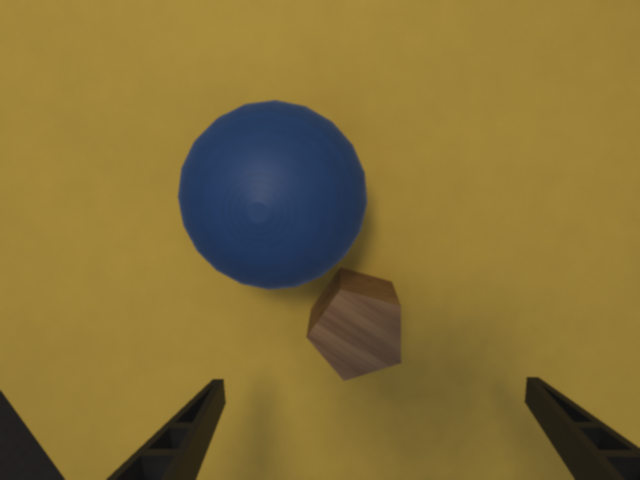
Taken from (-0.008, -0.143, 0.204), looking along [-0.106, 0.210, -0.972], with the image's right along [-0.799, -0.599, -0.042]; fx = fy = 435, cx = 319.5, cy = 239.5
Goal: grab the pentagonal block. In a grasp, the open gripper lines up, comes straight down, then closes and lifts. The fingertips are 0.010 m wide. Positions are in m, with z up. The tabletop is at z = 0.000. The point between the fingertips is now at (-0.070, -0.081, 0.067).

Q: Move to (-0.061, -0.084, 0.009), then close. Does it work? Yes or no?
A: Yes

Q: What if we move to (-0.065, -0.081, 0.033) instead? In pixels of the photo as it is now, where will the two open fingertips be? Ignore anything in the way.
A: (234, 338) and (481, 336)

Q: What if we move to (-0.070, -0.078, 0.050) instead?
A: (231, 371) and (501, 370)

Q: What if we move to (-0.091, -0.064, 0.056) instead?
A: (249, 435) and (521, 435)
